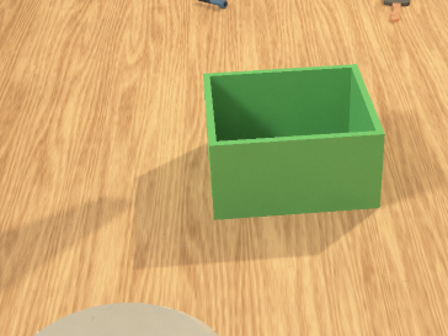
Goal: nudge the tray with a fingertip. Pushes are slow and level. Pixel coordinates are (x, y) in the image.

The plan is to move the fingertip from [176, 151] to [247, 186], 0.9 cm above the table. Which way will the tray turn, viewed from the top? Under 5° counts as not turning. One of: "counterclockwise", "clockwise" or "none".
counterclockwise
